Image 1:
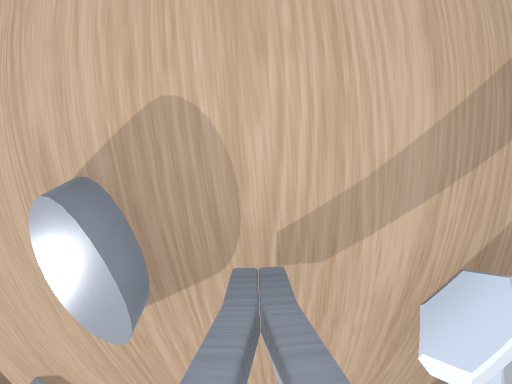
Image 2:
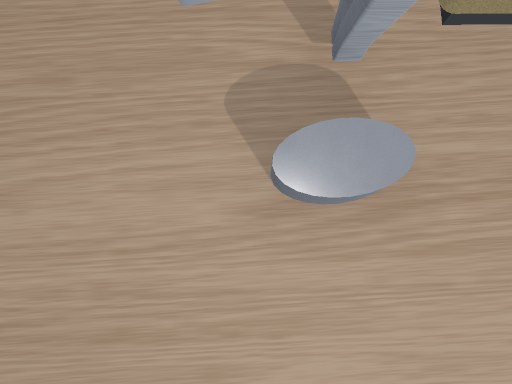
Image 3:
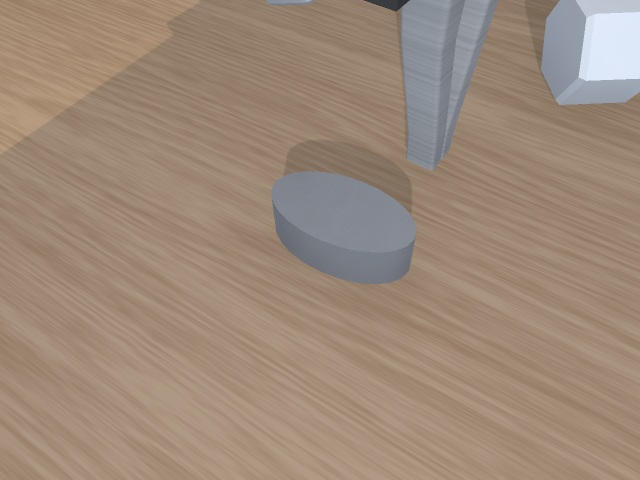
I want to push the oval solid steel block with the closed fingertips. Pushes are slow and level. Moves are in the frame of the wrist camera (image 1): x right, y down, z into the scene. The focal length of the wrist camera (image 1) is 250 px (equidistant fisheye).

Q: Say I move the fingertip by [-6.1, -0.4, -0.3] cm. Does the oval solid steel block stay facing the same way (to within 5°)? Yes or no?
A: Yes

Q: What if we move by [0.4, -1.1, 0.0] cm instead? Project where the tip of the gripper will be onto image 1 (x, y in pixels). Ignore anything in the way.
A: [269, 257]
